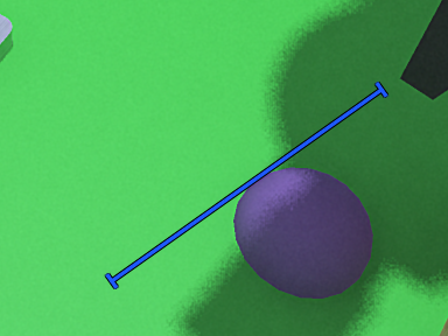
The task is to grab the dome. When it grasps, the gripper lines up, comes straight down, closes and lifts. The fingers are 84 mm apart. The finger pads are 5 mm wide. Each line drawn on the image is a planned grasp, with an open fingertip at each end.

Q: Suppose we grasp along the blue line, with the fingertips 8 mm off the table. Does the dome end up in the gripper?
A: No.
